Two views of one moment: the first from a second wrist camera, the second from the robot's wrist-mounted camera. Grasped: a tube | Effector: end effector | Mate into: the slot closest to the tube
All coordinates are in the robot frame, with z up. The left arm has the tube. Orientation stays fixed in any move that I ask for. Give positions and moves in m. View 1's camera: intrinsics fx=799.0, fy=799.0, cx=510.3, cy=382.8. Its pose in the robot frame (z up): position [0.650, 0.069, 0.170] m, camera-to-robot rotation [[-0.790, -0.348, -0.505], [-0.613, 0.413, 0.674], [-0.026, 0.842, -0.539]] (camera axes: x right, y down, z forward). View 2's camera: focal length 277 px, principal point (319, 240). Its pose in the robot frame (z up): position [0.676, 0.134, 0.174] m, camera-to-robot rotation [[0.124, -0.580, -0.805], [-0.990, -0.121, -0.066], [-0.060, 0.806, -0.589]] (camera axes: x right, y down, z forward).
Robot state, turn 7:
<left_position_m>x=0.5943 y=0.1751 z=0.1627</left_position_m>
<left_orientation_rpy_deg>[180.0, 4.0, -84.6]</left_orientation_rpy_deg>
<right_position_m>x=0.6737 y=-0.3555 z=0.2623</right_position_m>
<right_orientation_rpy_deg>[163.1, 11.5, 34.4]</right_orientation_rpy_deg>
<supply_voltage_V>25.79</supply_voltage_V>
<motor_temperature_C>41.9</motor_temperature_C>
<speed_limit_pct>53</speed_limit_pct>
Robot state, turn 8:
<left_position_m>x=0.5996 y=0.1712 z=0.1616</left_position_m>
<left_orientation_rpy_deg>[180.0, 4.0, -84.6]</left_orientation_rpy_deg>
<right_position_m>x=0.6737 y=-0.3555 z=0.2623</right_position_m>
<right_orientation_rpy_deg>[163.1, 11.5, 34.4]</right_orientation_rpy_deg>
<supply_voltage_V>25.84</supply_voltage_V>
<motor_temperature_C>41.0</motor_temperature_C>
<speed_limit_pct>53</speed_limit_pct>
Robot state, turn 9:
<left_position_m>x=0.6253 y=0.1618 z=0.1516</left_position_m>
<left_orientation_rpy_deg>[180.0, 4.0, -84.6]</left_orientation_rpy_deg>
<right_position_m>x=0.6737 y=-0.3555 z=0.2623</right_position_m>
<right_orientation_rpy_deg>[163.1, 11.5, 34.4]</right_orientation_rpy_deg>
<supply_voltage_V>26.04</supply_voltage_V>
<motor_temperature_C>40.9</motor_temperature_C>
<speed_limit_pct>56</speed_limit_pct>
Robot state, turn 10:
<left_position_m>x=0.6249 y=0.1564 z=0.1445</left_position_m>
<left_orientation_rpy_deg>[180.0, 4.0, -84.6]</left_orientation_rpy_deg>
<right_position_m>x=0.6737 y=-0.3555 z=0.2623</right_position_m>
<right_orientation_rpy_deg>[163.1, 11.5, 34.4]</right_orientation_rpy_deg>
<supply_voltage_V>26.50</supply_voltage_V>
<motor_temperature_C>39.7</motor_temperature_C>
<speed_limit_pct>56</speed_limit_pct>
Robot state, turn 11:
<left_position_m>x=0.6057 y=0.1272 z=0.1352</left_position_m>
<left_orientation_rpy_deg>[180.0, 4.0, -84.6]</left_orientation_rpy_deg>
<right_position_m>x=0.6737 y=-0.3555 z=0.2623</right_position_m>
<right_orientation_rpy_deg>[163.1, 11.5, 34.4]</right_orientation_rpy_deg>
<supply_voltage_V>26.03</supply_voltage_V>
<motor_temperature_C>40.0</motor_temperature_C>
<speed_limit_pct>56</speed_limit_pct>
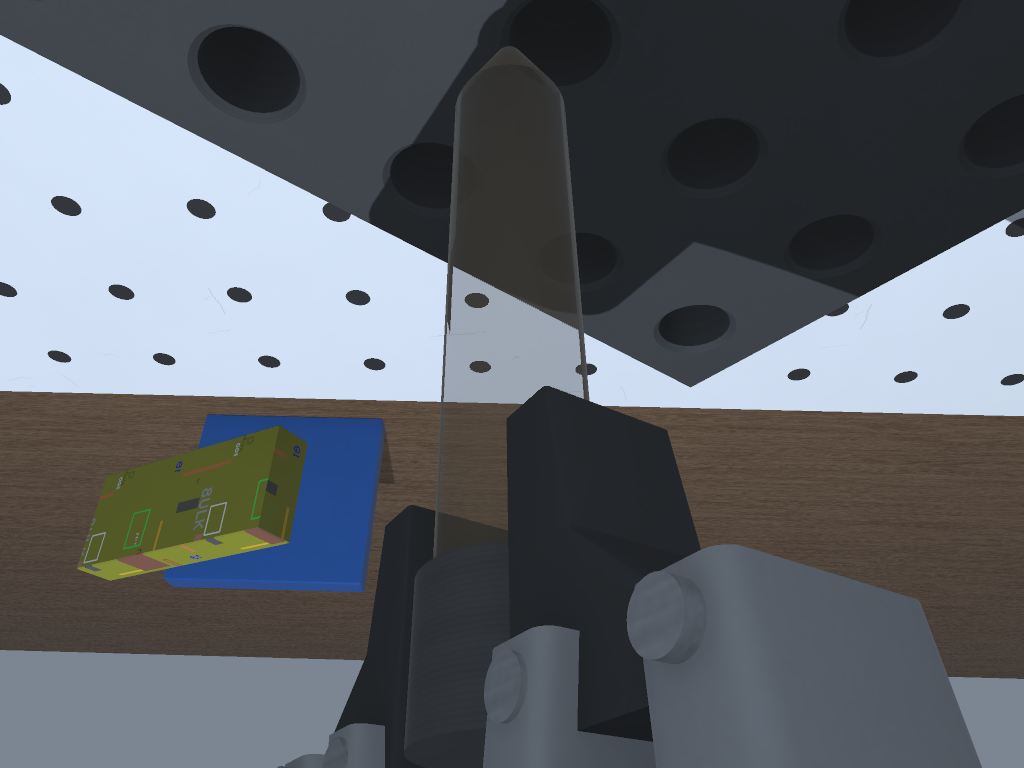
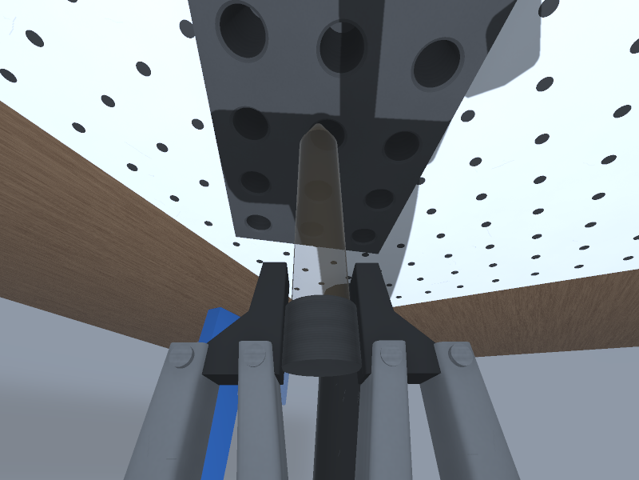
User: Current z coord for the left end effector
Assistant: 0.1352 m

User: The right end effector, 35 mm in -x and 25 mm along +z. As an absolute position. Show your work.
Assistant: Now at x=0.6737 y=-0.3555 z=0.2623
Move by x=-0.0350 y=0.0000 z=0.0250
x: 0.6737 - 0.0350 = 0.6387
y: -0.3555 + 0.0000 = -0.3555
z: 0.2623 + 0.0250 = 0.2873
=> x=0.6387 y=-0.3555 z=0.2873

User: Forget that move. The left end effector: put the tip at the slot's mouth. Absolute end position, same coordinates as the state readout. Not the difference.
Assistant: x=0.5995 y=0.1222 z=0.1323
